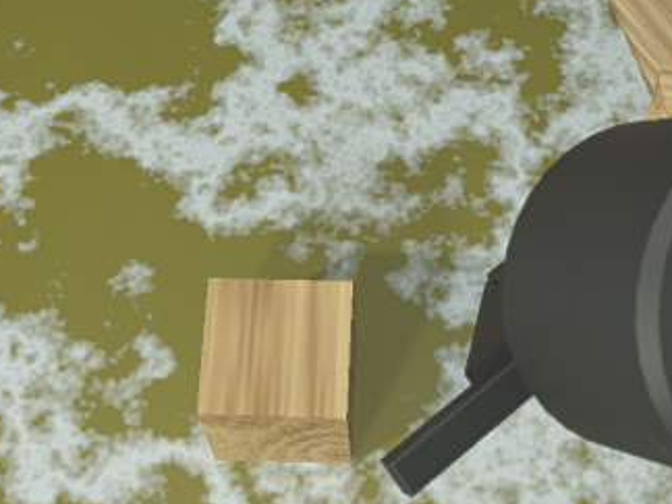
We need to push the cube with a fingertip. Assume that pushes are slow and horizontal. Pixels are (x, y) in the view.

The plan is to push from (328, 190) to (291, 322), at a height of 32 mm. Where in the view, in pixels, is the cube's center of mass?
(281, 373)

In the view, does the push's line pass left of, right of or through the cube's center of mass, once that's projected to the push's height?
Through it

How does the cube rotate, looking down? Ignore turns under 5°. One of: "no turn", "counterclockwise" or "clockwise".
no turn
